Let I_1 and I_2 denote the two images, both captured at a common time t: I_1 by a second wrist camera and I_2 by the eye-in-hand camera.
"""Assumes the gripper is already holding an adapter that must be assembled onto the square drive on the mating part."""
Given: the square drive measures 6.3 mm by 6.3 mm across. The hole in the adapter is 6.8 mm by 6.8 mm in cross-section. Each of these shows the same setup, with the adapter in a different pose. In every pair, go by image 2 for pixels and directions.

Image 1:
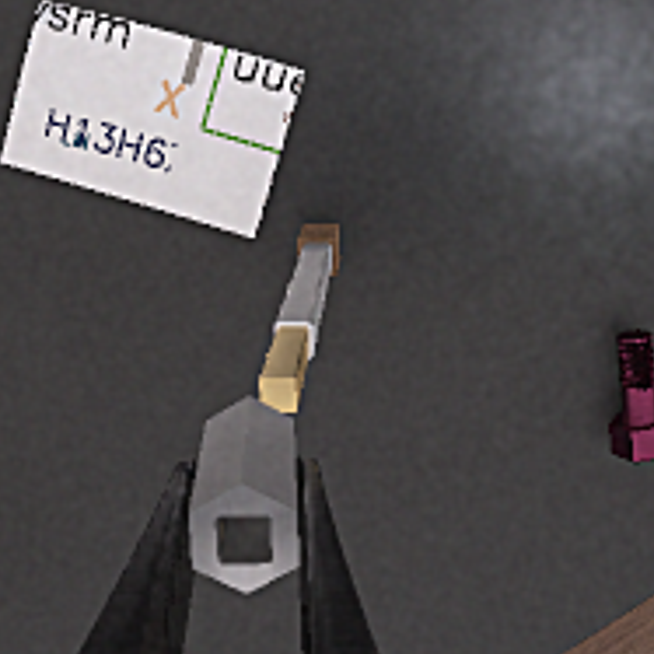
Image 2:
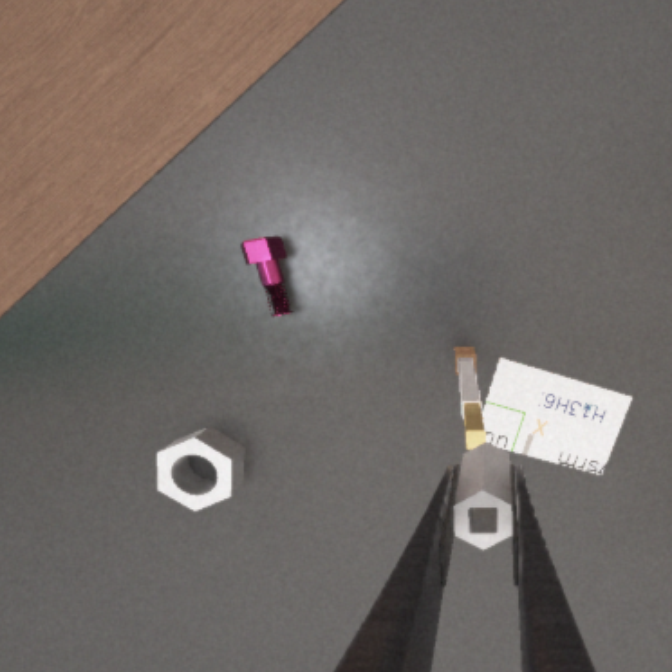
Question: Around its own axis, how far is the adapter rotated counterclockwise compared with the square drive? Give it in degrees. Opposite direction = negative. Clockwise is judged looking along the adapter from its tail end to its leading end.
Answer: 0
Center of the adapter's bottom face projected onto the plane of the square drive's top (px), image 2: (482, 439)
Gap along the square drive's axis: 21.8 mm

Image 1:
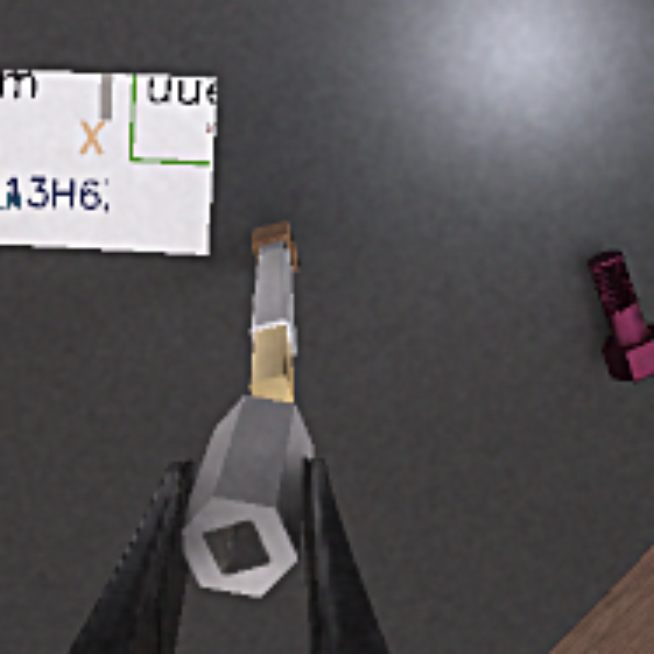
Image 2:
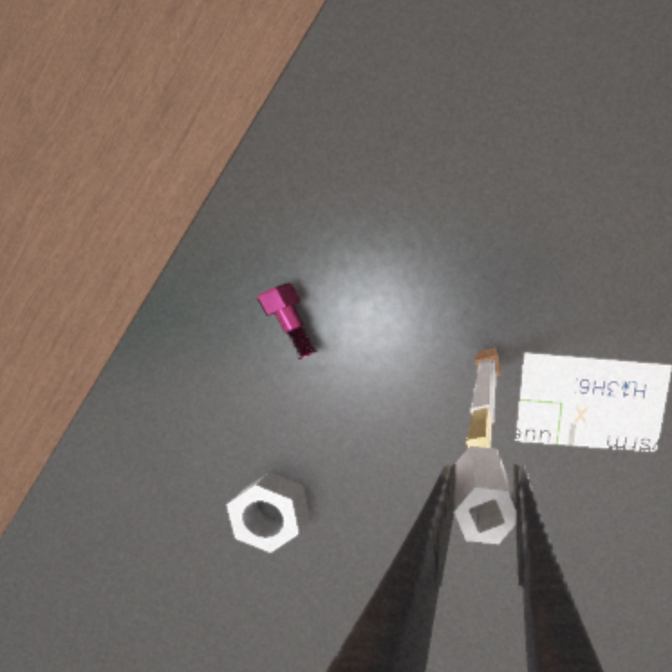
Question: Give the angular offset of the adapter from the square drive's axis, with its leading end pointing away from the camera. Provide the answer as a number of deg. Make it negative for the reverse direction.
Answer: +4
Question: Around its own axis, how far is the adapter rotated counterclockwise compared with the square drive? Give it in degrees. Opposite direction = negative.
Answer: +7
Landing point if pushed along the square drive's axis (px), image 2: (482, 446)
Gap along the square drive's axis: 17.6 mm

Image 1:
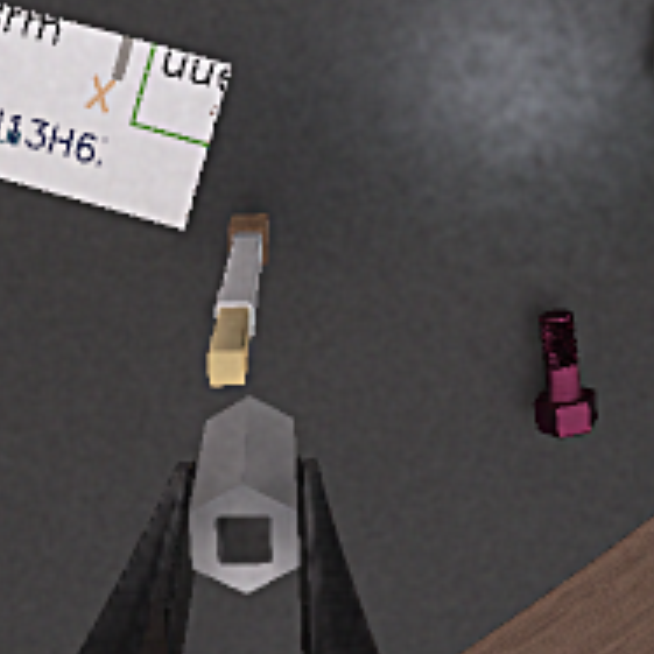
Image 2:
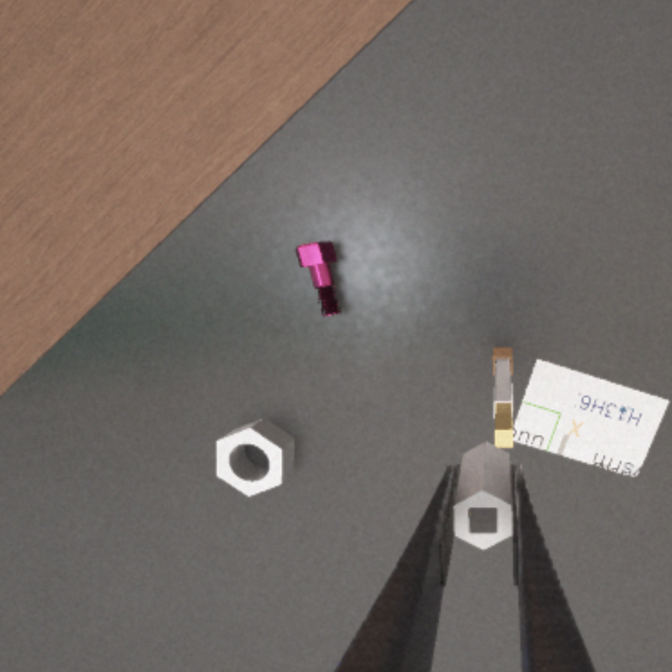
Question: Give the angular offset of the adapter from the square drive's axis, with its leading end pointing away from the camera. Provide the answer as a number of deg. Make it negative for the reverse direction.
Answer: 0
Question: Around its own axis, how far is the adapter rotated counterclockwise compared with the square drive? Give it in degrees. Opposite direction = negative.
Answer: 0
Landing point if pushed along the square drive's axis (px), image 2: (488, 431)
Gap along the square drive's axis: 29.6 mm

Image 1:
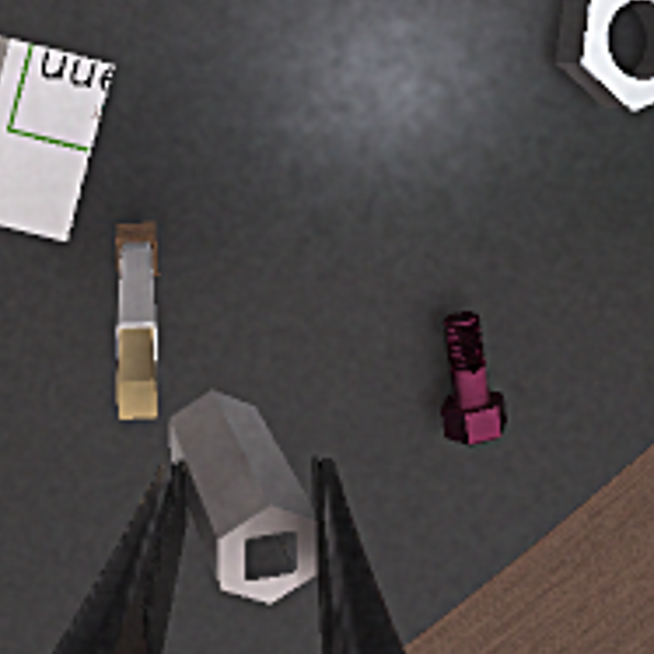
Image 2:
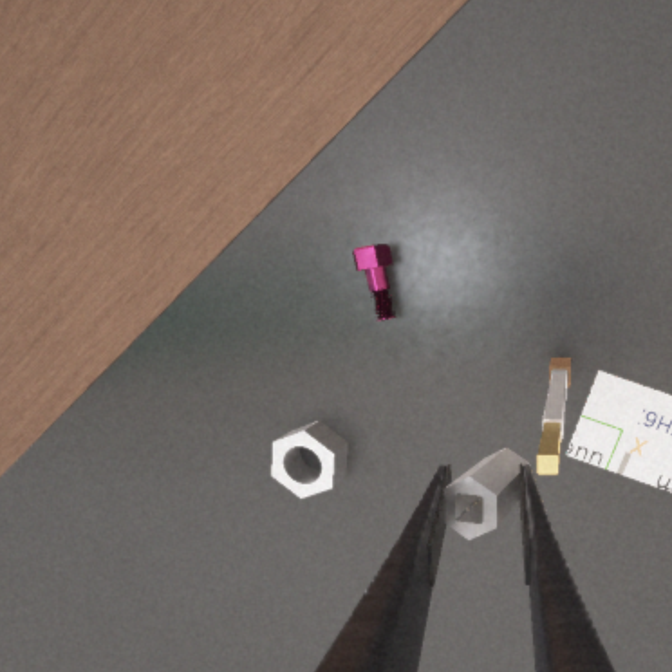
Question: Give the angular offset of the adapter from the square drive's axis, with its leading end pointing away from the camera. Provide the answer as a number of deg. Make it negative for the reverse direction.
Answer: +6
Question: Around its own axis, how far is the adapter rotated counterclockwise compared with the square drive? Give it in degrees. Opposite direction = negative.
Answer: 0
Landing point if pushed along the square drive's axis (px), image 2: (511, 457)
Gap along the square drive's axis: 12.2 mm
